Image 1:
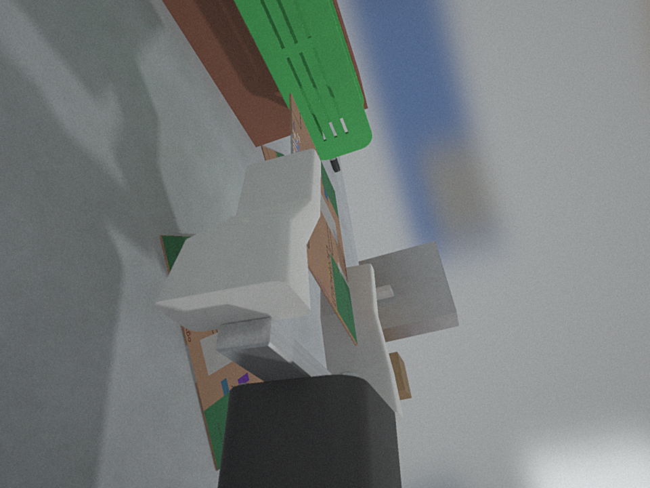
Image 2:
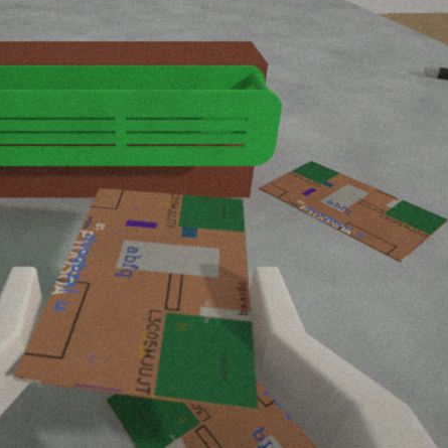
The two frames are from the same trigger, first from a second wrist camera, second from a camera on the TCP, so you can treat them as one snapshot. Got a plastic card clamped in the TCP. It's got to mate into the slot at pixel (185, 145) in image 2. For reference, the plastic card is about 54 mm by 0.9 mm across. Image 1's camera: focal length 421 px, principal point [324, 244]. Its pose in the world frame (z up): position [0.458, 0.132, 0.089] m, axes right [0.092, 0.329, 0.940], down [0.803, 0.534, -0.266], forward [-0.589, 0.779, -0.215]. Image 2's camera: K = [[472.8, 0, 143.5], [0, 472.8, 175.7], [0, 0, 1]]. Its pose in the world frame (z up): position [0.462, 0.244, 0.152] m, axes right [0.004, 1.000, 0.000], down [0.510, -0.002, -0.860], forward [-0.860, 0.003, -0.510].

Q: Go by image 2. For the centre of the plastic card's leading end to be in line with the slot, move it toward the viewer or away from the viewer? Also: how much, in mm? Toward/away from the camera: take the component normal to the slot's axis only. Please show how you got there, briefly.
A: Image 2: tip at [169, 194], slot at [185, 145]
Image 1: tip at [314, 147], slot at [308, 103]
Let g be the gap along the axis, d the offset away from image 2's camera, and s the offset to the right in image 2
s ≈ -9.0 mm
In image 2 it looks 17.1 mm out along the axis: 0.46 g + 0.89 d + 0.04 s = 17.1
In image 1 it looks 0.5 mm across the axis (right is positive): -0.91 d + 0.41 s = 0.5
Solving: g = 46.9 mm, d = -4.6 mm
Final answer: away, 4.6 mm
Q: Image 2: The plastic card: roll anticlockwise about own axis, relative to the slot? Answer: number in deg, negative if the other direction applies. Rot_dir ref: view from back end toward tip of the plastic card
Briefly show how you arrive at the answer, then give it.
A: Across its tip, its midline runs from [102, 189] to [238, 199]
Matched to the slot, that would run from [102, 189] to [238, 199]
So it's rolled about 0°
Final answer: 0
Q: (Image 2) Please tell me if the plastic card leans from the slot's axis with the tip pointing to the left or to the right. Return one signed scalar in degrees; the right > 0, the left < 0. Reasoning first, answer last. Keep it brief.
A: Tip at [169, 194]
50 mm back along its center line: [152, 283]
If it were straight, that would be at [177, 289]
The difference has a component of 24.1 px to the left
At about 3.51 px/mm, that's 24.1 / 3.51 = 6.9 mm
Its back end leans asin(6.9 / 50) = 8° that way, so its tip points to the right
Final answer: 8
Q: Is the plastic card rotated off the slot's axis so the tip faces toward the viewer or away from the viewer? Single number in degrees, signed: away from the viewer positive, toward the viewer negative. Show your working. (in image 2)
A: Tip at [169, 194]
50 mm back along its center line: [152, 283]
If it were straight, that would be at [177, 289]
The difference has a component of 7.3 px toward the viewer
At about 2.62 px/mm, that's 7.3 / 2.62 = 2.8 mm
Its back end leans asin(2.8 / 50) = 3° that way, so its tip points away from the viewer
Final answer: 3
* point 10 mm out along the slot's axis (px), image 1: [309, 115]
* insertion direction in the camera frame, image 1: [-0.09, -0.80, 0.59]
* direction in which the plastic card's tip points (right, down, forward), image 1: [-0.08, -0.71, 0.71]
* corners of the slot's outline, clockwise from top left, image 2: [127, 143], [243, 143], [242, 147], [127, 147]
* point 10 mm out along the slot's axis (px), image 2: [187, 155]
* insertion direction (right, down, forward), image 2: [0.00, -0.51, 0.86]
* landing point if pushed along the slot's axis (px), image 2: [164, 139]
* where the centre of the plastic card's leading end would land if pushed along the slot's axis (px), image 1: [307, 86]
